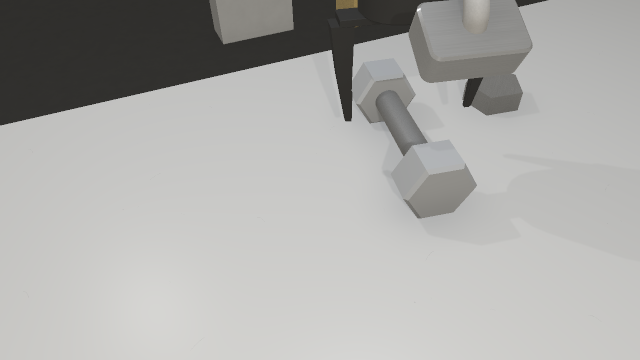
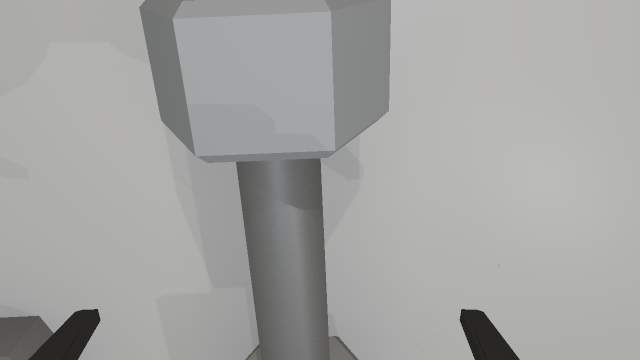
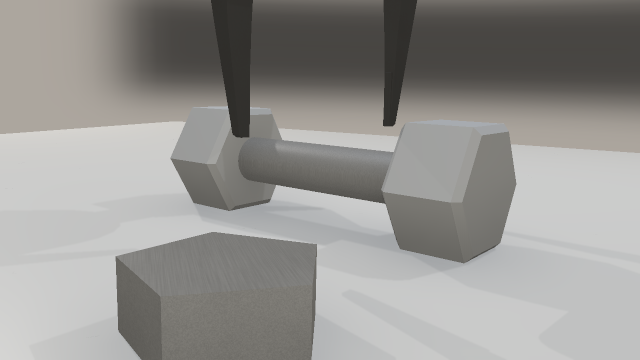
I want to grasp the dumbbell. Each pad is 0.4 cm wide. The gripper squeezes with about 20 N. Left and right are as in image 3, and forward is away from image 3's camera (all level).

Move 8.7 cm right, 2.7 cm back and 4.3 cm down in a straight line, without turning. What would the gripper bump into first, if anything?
The dumbbell
